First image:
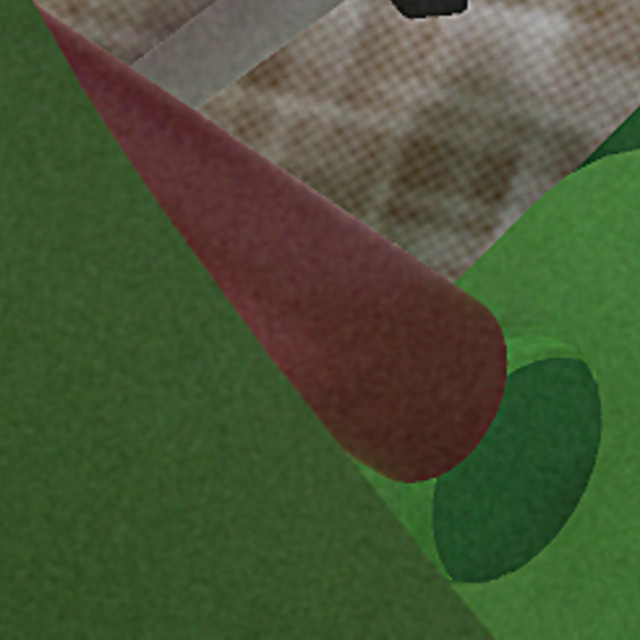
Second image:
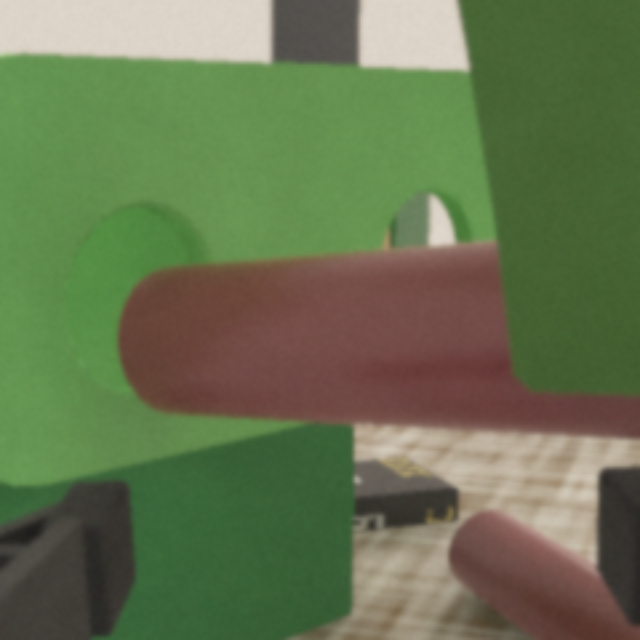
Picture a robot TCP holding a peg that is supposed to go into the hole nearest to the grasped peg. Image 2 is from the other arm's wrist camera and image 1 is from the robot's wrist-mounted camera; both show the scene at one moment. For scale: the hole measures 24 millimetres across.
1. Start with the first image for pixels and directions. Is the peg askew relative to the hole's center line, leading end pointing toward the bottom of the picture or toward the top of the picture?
up

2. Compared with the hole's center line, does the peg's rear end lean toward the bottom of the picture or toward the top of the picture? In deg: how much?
down, 2 degrees

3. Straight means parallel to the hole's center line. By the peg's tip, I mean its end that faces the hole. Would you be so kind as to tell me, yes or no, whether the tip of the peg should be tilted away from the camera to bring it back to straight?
No

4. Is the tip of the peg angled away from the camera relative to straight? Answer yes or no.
yes

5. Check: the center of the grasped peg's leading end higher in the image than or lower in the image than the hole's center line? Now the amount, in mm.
higher, 2 mm

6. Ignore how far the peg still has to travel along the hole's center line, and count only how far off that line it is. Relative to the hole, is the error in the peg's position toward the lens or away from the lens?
Away from the lens
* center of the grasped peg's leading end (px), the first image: x=425, y=383
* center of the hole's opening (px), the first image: x=490, y=449
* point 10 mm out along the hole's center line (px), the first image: x=407, y=392
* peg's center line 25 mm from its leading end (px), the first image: x=228, y=257
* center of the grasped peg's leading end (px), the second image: x=177, y=341
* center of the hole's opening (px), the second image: x=145, y=301
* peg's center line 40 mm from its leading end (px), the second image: x=418, y=338
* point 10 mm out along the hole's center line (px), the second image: x=196, y=308
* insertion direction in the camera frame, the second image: [-0.70, -0.19, 0.69]
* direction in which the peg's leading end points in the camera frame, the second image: [-0.68, -0.07, 0.73]
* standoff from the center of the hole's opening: 6 mm
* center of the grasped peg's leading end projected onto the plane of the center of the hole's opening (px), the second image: x=146, y=335
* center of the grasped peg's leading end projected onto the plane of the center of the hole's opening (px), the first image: x=474, y=417
